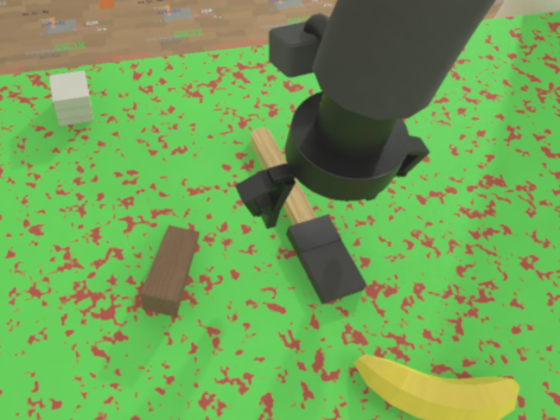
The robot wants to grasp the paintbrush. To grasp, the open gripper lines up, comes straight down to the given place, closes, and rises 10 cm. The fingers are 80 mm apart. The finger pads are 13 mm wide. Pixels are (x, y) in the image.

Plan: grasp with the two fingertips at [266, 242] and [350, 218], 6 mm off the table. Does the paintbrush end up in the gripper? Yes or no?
Yes
